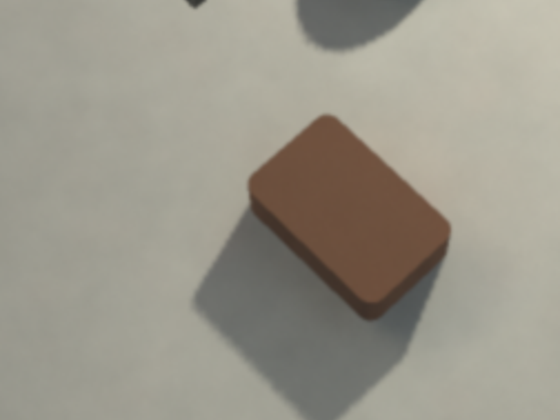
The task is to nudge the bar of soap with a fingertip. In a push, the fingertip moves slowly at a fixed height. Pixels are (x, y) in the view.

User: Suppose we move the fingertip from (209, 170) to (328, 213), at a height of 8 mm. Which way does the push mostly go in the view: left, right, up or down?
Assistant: right

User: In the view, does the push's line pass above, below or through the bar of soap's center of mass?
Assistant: Through it

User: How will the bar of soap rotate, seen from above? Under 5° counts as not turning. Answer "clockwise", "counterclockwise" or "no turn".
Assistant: no turn
